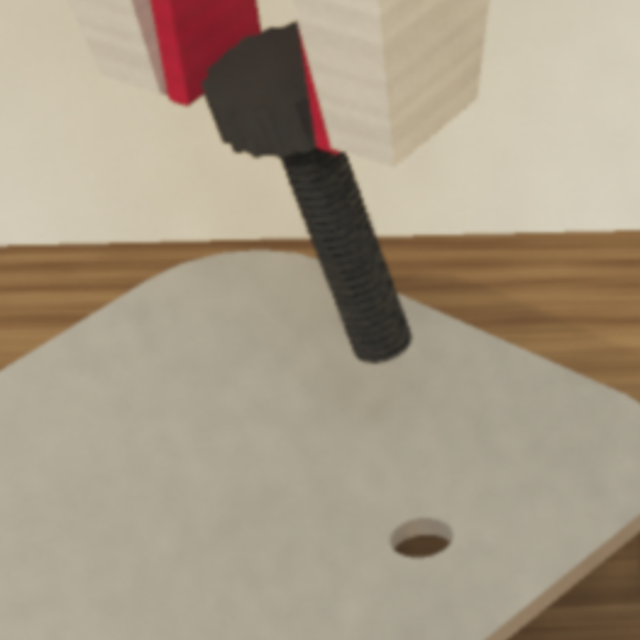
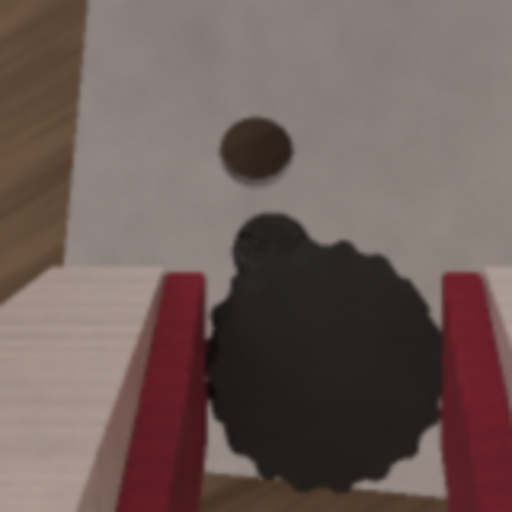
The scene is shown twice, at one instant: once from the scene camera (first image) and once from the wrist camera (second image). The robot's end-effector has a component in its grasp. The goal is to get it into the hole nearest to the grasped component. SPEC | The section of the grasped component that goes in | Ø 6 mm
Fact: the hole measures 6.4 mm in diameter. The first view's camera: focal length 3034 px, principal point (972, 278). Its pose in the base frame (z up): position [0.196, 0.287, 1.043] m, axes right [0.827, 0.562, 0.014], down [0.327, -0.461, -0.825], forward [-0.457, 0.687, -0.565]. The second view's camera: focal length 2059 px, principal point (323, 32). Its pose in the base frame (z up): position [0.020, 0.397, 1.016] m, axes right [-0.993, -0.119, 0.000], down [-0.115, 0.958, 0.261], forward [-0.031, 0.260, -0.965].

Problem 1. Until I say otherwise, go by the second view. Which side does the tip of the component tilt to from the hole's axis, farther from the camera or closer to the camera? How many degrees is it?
farther, 9°

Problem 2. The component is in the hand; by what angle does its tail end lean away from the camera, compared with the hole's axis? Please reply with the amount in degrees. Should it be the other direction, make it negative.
-9

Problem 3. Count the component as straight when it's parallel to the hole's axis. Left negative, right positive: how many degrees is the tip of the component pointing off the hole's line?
-7°

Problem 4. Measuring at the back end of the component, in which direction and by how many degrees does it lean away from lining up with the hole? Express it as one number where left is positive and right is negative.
-7°

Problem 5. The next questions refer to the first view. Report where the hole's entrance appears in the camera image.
(421, 537)

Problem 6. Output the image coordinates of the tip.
(383, 345)

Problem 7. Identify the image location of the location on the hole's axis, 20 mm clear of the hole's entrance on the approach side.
(403, 377)

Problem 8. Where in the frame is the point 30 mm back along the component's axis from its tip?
(289, 91)

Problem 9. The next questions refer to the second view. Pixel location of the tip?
(270, 249)

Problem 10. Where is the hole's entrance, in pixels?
(256, 152)

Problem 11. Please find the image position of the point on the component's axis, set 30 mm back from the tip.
(323, 363)

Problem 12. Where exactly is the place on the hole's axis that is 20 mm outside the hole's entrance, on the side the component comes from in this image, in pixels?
(248, 235)

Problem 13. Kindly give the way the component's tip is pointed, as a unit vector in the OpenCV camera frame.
[-0.13, -0.13, 0.98]

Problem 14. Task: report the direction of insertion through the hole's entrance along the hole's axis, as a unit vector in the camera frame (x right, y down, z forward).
[0.00, -0.26, 0.97]

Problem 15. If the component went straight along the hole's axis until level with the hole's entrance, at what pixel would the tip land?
(277, 150)

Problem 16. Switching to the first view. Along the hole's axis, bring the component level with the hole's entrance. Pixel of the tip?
(405, 533)
